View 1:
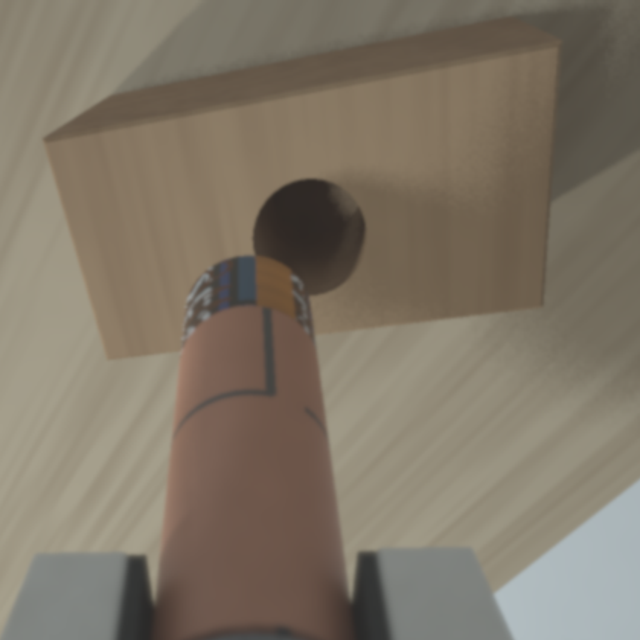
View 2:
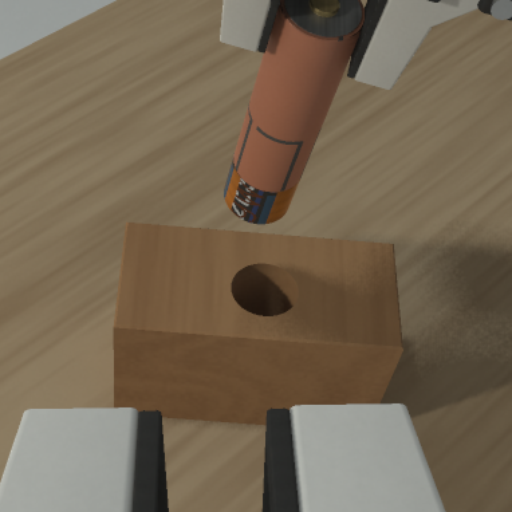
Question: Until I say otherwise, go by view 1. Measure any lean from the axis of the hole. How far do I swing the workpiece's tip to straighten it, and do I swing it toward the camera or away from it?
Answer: 6°, away from the camera
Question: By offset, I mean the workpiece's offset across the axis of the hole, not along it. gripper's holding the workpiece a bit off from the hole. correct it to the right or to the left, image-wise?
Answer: to the right
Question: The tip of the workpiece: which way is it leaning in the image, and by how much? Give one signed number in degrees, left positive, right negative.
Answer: 8°
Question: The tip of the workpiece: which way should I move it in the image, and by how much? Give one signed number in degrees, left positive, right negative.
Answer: -8°
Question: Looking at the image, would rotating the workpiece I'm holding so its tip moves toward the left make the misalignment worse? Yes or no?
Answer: Yes
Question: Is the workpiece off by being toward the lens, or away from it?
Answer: Away from the lens, 1 mm.
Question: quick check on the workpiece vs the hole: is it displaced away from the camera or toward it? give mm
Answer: away from the camera, 1 mm
